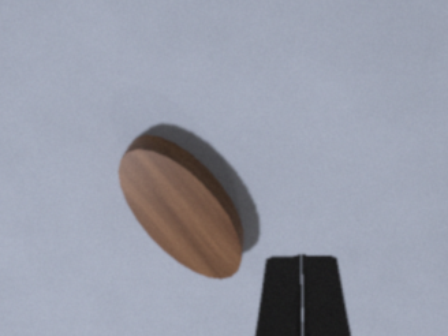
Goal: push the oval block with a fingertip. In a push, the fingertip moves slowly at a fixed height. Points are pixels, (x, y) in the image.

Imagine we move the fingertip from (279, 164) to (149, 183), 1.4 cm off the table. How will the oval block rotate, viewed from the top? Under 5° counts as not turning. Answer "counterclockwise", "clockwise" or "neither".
counterclockwise
